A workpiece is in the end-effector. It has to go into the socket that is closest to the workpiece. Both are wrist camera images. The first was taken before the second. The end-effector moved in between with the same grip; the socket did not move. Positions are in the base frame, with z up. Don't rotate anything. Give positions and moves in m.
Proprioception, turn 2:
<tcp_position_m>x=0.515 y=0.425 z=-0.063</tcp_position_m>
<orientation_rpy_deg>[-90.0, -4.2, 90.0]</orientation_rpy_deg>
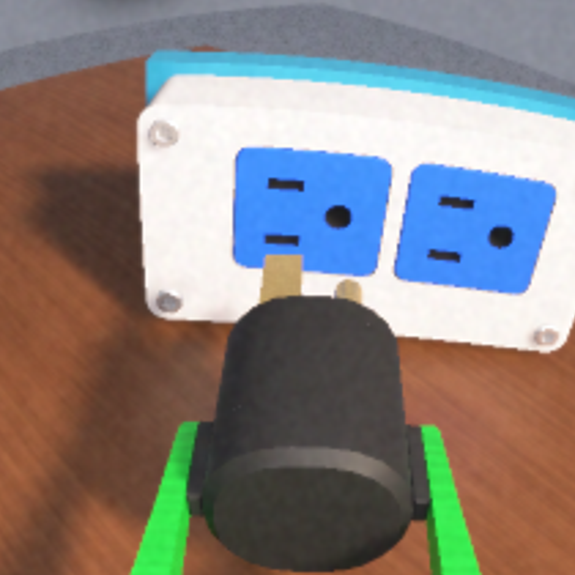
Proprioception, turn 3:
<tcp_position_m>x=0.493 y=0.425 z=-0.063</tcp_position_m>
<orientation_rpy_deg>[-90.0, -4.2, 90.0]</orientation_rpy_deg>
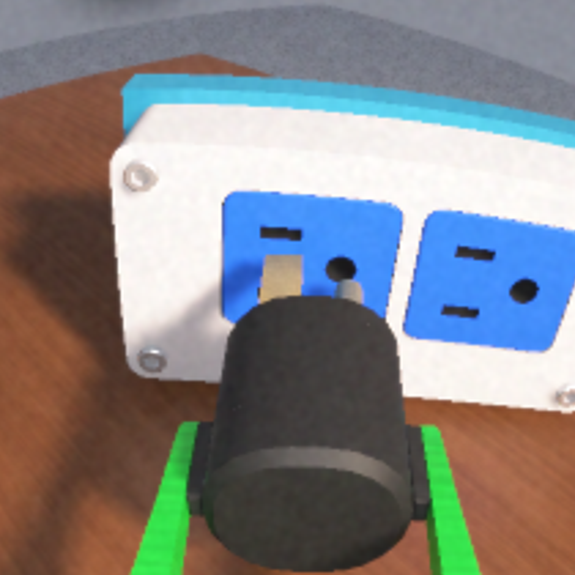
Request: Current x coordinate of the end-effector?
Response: 0.493 m
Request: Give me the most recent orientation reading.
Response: [-90.0, -4.2, 90.0]
